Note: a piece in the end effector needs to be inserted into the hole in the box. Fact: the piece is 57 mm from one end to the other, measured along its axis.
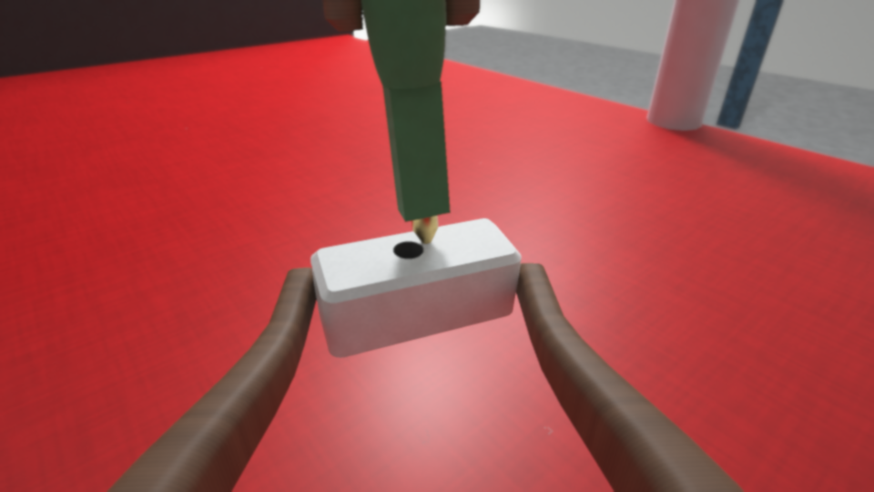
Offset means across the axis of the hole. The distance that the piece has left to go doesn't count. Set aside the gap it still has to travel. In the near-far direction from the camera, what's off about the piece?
It's too far from the camera.

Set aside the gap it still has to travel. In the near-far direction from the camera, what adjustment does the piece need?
Move it nearer the camera.

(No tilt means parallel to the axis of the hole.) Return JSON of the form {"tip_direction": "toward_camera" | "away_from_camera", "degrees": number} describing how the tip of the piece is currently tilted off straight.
{"tip_direction": "toward_camera", "degrees": 6.1}

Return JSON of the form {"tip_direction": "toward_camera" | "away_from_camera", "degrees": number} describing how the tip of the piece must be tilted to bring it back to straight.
{"tip_direction": "away_from_camera", "degrees": 6.1}

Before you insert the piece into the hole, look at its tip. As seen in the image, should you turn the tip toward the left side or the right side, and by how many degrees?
The left side, 5.6 degrees

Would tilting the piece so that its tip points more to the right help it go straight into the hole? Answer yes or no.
no

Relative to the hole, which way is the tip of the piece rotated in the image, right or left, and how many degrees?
Right, 5.6 degrees

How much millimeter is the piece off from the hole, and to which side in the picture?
3.7 mm to the right

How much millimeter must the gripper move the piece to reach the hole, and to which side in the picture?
3.7 mm to the left
